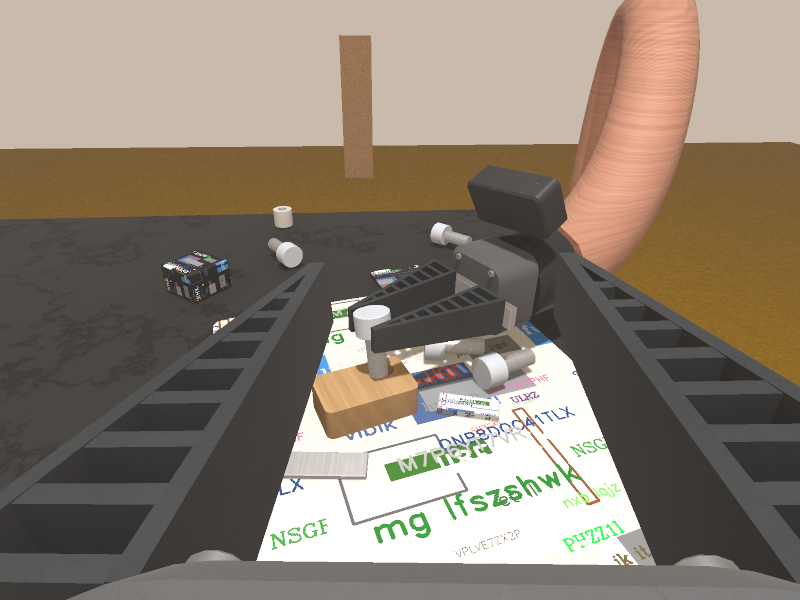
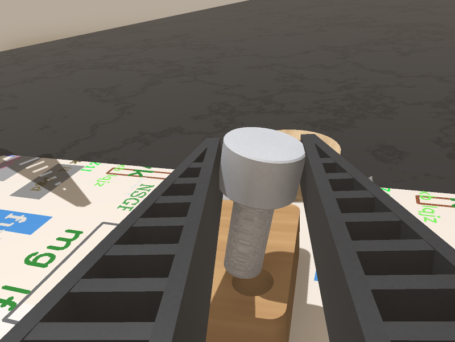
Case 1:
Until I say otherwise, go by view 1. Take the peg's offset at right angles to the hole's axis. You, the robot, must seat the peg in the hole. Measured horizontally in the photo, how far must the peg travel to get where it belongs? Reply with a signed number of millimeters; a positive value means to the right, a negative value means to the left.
+3 mm
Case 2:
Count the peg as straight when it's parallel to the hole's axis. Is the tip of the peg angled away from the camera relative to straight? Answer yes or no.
no
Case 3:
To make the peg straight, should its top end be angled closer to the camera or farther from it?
It should be angled closer to the camera.
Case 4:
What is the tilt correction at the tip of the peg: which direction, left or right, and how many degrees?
Left, 6°
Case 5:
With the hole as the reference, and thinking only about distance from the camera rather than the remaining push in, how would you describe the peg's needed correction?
Further from the camera
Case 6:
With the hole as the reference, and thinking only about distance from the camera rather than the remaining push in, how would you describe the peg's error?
Closer to the camera than the target
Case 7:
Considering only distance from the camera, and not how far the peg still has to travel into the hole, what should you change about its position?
Move it farther from the camera
